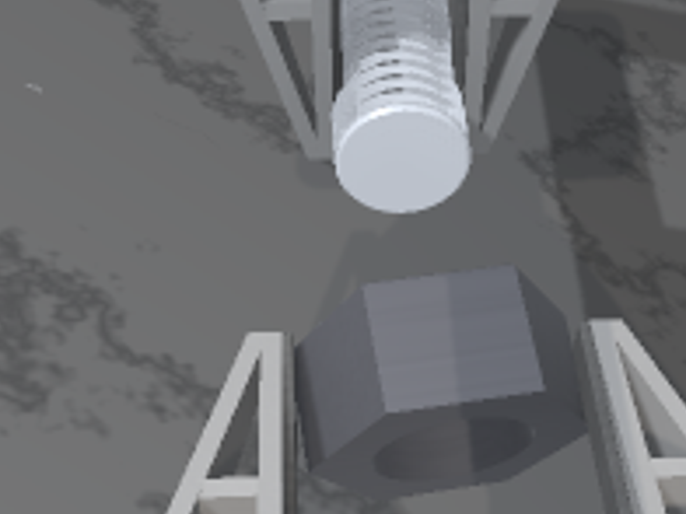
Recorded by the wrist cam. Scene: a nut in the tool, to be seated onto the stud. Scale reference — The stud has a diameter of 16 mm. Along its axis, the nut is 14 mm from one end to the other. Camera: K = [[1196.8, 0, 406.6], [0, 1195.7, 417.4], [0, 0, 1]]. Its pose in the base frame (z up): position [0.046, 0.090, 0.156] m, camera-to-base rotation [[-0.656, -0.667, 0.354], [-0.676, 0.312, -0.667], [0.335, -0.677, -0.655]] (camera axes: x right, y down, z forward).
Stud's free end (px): (403, 163)
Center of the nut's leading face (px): (428, 331)
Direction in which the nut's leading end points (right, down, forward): [-0.18, -0.92, 0.36]
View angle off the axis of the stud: 40°
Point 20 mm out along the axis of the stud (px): (416, 291)
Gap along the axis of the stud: 20.9 mm
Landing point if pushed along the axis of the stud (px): (413, 198)
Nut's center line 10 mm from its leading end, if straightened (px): (436, 404)
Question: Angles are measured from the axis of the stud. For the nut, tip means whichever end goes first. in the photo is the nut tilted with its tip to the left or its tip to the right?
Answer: left
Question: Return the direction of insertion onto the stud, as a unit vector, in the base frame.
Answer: [0.79, -0.61, 0.10]
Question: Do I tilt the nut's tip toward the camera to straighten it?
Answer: No.
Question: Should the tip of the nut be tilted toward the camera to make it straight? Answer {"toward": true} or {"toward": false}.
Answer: {"toward": false}
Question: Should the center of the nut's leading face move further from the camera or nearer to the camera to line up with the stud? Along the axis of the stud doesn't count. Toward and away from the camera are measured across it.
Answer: Nearer
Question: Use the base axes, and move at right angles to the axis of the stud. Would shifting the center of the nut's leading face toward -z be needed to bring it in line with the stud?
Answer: No
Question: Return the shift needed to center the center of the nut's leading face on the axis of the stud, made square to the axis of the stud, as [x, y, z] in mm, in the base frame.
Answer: [1.4, 2.5, 4.4]
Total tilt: 18°
